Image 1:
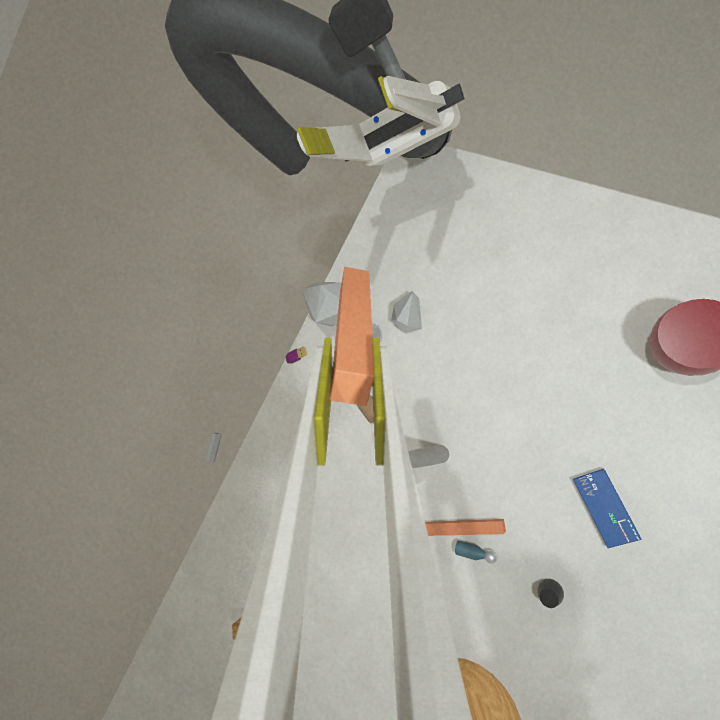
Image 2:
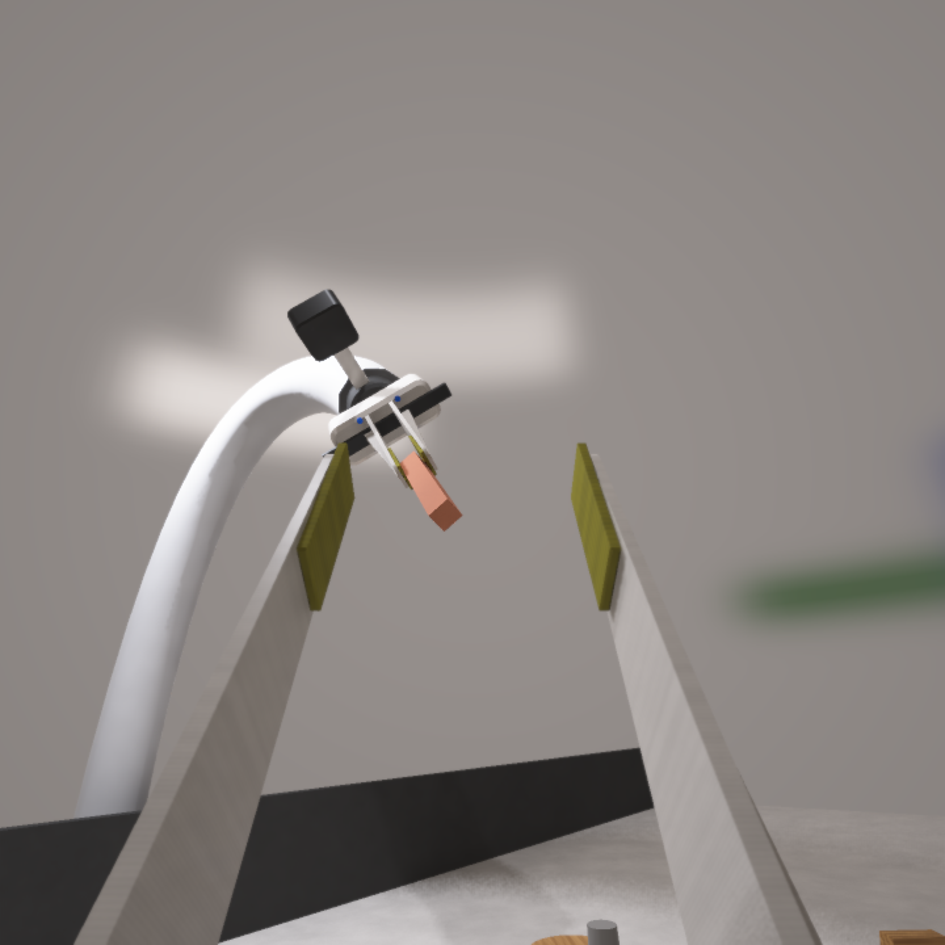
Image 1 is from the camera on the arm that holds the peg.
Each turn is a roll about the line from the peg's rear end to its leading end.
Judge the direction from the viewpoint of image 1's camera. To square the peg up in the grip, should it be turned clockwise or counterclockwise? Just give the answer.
counterclockwise
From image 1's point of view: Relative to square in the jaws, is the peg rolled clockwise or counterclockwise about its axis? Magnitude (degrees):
11° clockwise
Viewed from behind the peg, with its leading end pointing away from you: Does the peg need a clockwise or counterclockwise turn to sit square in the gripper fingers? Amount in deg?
11° counterclockwise
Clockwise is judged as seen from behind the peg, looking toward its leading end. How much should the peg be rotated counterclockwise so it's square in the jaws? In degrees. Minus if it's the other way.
11
